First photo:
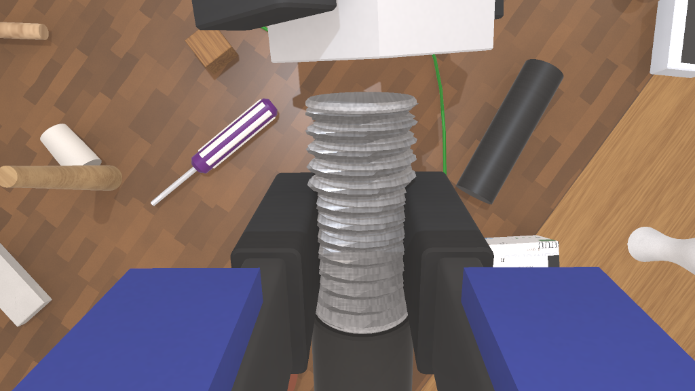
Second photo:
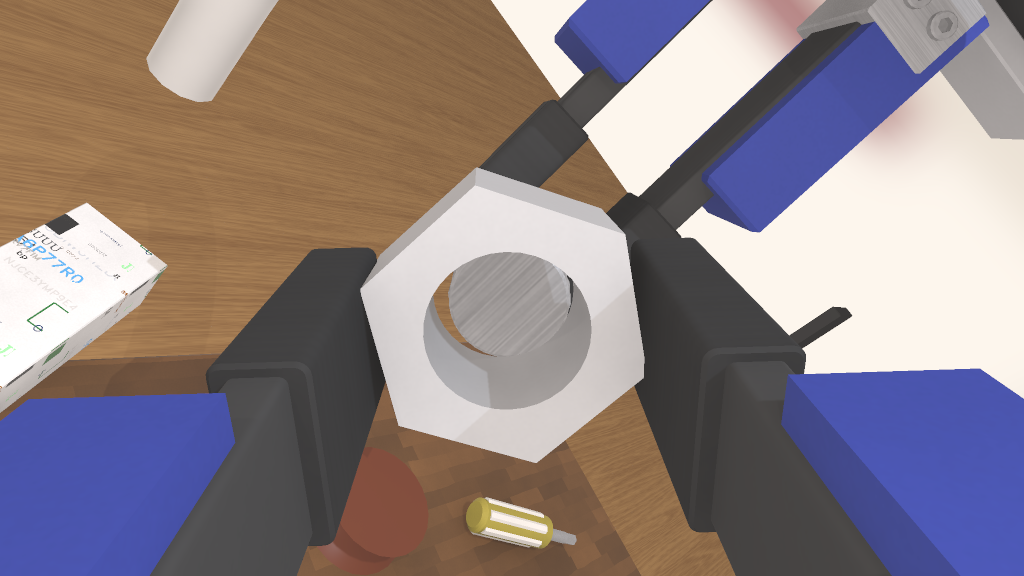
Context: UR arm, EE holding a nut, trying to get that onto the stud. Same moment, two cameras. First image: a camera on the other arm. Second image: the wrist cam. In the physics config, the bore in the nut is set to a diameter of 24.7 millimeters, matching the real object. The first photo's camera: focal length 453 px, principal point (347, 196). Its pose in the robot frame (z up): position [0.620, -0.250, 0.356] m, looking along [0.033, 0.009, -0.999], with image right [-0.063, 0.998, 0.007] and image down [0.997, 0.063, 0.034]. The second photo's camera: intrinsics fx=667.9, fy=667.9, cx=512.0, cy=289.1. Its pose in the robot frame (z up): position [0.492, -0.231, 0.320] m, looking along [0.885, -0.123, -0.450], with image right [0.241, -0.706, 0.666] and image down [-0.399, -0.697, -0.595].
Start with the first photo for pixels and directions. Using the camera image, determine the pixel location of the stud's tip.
(360, 97)
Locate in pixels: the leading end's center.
(380, 55)
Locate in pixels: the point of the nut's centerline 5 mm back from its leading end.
(379, 28)
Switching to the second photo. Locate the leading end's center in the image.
(503, 291)
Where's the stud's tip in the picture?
(509, 301)
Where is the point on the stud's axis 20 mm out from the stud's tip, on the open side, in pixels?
(510, 337)
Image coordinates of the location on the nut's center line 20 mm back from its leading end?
(507, 332)
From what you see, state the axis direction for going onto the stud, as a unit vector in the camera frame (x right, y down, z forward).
[-0.01, -0.27, 0.96]
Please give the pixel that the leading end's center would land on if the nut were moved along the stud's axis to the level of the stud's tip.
(503, 279)
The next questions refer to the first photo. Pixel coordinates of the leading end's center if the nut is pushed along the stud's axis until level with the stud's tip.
(379, 98)
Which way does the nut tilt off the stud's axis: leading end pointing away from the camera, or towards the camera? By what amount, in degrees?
Towards, 0.1°
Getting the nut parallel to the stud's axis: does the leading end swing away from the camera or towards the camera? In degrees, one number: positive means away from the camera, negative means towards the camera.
0.1
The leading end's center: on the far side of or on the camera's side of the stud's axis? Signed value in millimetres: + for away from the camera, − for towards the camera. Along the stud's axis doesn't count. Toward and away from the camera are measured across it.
-2.1
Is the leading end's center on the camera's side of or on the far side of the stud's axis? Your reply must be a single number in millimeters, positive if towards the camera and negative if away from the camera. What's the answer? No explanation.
2.1
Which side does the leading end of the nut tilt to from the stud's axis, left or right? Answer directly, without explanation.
Right
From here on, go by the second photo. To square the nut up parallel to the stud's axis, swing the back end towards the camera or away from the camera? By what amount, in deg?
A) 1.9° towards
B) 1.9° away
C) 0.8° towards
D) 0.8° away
A
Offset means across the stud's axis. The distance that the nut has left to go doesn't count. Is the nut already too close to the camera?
Yes
